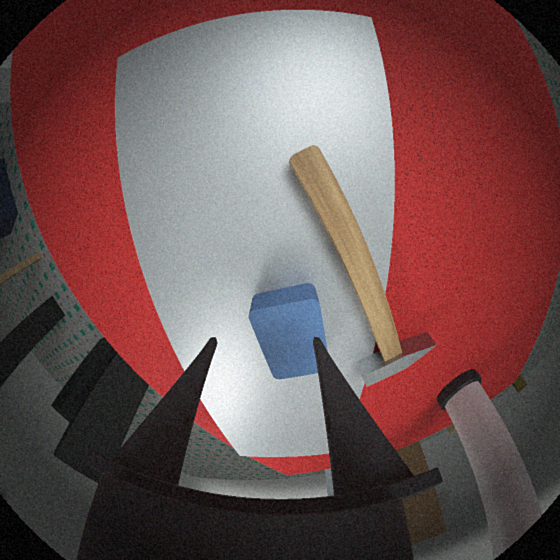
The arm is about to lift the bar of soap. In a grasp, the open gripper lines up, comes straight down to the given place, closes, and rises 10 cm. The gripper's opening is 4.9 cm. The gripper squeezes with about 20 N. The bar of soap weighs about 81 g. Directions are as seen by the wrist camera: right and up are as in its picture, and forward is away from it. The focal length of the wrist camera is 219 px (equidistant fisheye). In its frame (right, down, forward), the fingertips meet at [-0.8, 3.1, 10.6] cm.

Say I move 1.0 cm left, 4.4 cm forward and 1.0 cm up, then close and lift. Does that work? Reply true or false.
false

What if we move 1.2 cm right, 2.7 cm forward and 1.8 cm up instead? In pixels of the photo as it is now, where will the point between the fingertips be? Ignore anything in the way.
[286, 300]

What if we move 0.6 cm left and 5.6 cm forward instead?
[261, 320]
